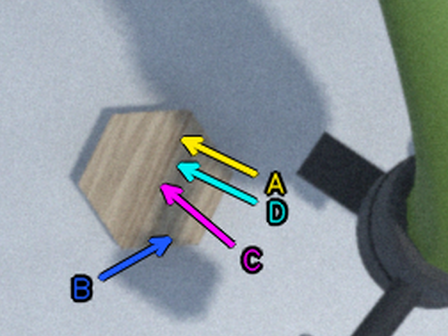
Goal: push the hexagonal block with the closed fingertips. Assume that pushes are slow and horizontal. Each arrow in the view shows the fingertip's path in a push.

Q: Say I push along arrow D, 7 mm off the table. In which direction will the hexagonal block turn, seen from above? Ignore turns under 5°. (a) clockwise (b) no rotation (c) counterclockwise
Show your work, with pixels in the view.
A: The push goes from [254, 201] to [181, 166].
In the view, it goes mostly left.
The center of mass is at [155, 179].
The push's line passes above the center of mass.
Pushing left, above the center of mass, turns it counterclockwise.
Answer: c
